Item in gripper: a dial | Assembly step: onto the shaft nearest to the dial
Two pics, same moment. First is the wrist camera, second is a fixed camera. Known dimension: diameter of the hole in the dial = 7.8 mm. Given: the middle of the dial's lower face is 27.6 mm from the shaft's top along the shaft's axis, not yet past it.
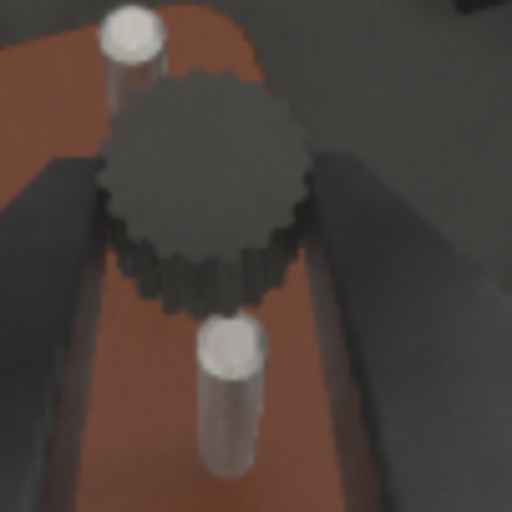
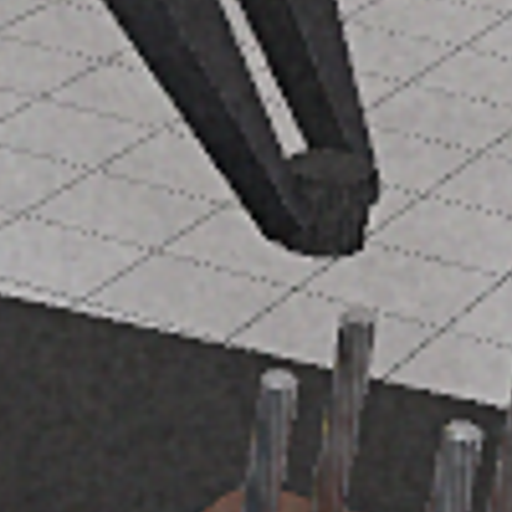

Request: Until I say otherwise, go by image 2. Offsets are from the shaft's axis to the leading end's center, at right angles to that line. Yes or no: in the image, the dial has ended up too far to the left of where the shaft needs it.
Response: No
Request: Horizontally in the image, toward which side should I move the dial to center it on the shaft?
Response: The left.
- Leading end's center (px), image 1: (205, 229)
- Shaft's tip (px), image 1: (232, 342)
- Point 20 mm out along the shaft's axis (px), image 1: (234, 281)
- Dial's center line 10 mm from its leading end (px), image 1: (204, 186)
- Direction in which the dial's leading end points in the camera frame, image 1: [0.01, 0.40, 0.92]
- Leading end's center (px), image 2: (318, 241)
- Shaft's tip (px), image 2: (280, 375)
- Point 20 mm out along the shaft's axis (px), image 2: (295, 279)
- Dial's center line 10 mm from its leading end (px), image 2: (326, 191)
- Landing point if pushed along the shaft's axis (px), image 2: (297, 376)
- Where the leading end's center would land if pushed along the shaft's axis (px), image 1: (207, 321)
